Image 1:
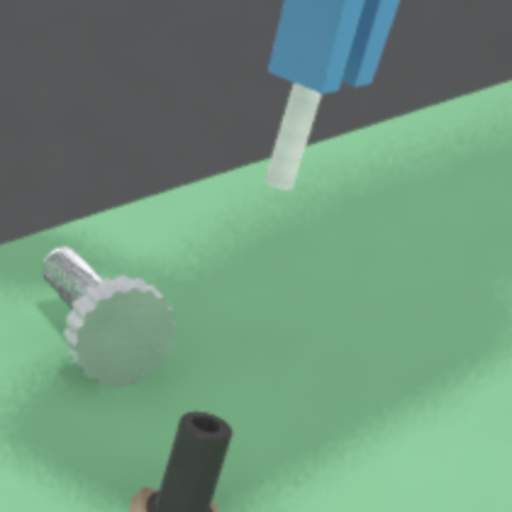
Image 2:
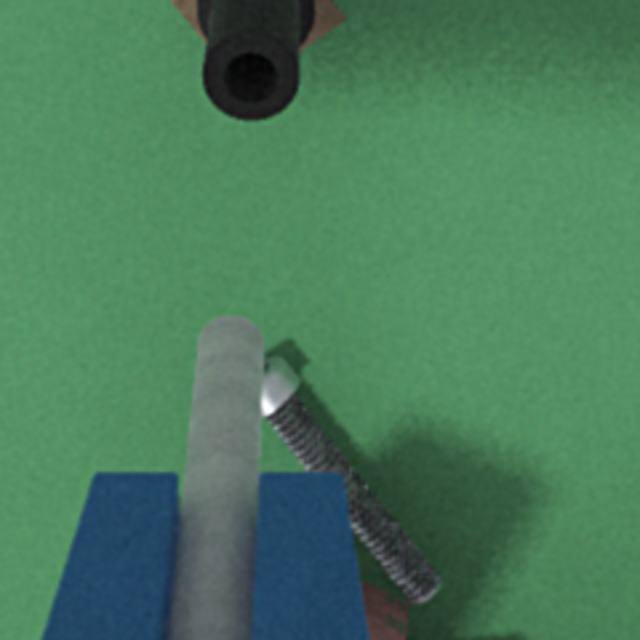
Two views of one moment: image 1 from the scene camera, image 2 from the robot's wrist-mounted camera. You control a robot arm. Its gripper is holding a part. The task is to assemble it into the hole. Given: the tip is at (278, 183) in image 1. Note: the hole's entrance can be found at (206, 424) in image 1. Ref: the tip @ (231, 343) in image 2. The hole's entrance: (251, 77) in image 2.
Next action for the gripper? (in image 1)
It's lined up and straight, so guide it straight in.
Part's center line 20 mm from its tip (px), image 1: (305, 94)
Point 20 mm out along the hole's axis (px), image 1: (229, 347)
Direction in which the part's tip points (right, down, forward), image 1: [-0.15, 0.88, 0.45]
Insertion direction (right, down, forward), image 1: [-0.15, 0.88, 0.45]
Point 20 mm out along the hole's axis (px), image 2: (245, 149)
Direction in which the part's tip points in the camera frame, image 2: [0.00, -0.43, 0.90]
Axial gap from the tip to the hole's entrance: 59 mm
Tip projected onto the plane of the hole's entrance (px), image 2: (251, 77)
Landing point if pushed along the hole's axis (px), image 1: (206, 424)
